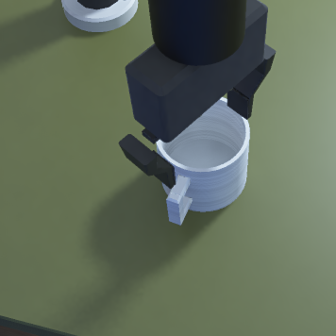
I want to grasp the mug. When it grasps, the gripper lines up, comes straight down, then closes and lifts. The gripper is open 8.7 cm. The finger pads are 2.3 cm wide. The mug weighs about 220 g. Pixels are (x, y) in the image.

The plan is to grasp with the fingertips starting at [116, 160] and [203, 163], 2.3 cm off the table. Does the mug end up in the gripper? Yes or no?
Yes
